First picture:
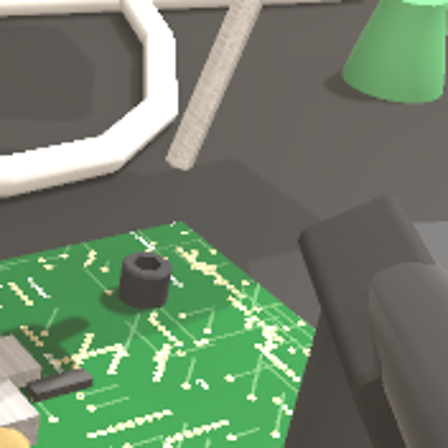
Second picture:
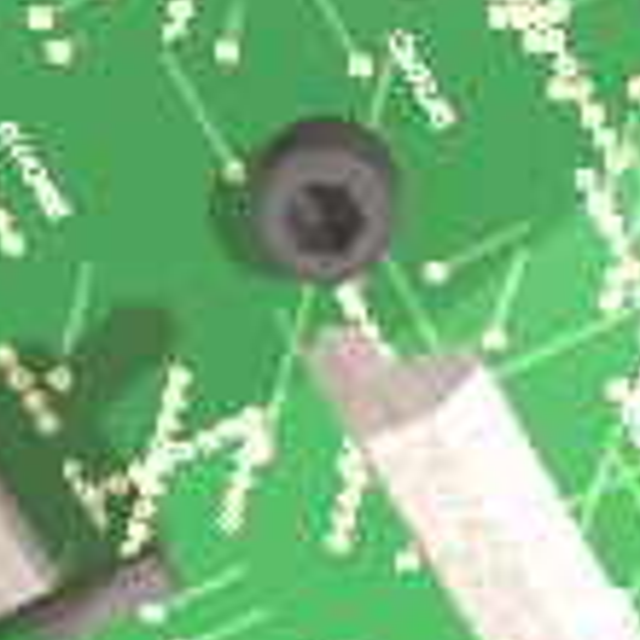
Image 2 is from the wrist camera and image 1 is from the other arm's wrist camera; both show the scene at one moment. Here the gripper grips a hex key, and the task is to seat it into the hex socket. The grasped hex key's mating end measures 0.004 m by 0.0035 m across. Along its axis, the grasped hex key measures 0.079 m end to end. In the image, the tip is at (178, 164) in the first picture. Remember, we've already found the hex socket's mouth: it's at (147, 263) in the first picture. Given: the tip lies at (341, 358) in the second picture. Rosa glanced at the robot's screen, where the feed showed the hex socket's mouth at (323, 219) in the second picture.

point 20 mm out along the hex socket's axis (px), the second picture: (299, 360)
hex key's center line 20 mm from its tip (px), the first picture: (236, 28)
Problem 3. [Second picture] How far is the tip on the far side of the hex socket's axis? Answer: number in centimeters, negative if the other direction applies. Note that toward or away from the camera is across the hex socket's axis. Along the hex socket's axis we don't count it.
+0.08
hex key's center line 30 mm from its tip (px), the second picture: (483, 574)
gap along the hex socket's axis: 1.69 cm
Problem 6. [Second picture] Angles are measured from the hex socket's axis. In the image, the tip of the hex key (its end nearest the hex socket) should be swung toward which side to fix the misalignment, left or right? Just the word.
right
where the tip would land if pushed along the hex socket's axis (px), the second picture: (358, 240)
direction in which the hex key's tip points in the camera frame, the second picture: [-0.30, -0.44, 0.85]
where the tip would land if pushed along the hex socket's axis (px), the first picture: (160, 267)
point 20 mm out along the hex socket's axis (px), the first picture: (167, 140)
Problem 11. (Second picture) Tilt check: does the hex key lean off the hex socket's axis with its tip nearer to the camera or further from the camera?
further
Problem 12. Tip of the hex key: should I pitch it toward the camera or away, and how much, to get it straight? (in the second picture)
Toward, 7°
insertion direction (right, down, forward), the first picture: [-0.09, 0.77, 0.63]
